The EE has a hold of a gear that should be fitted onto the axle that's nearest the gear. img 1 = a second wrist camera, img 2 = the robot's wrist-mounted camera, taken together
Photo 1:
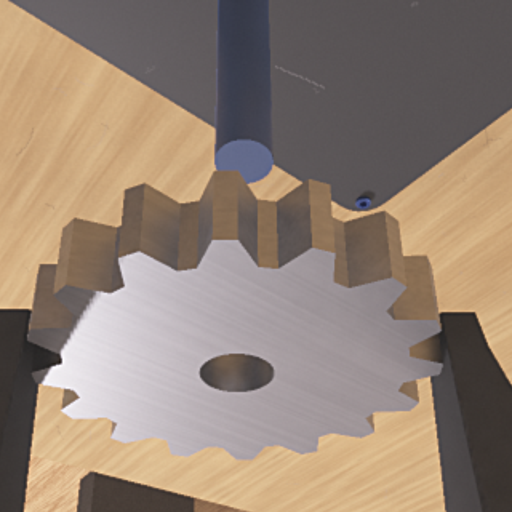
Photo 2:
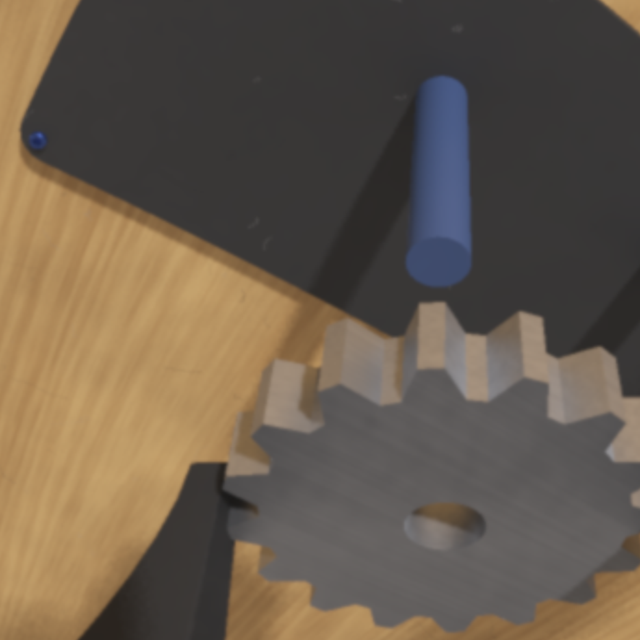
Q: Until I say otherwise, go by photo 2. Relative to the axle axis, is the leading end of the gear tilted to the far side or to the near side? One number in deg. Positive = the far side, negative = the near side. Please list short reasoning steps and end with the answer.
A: Leading end at (445, 463)
10 mm back along its center line: (445, 524)
If it were straight, that would be at (445, 525)
The difference has a component of 0.7 px to the near side
At about 4.34 px/mm, that's 0.7 / 4.34 = 0.2 mm
Its back end leans asin(0.2 / 10) = 1° that way, so its leading end points to the far side
Final answer: +1
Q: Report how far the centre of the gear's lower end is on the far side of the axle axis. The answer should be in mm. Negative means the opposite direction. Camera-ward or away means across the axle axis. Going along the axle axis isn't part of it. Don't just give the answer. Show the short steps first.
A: Photo 2: leading end at (445, 463), axle at (438, 262)
Photo 1: leading end at (237, 312), axle at (243, 162)
Let g be the gap along the axis, d the offset away from photo 2's camera, and s the offset to the right in photo 2
s ≈ 1.2 mm
In photo 2 it looks 27.0 mm out along the axis: 0.63 g + 0.78 d - 0.01 s = 27.0
In photo 1 it looks 21.3 mm out along the axis: 0.69 g - 0.72 d - 0.02 s = 21.3
Solving: g = 36.4 mm, d = 5.2 mm
Final answer: +5.2
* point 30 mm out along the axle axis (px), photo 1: (244, 299)
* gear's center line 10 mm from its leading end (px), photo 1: (237, 371)
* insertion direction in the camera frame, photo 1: [-0.02, -0.86, 0.51]
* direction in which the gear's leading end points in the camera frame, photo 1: [-0.01, -0.87, 0.50]
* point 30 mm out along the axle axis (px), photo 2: (436, 402)
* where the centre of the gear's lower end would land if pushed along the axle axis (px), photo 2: (445, 287)
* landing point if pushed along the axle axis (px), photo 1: (237, 139)
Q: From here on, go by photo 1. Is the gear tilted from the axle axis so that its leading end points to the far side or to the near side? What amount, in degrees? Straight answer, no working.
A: near side, 1°
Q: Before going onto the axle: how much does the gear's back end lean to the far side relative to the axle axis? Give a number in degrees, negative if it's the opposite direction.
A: +1
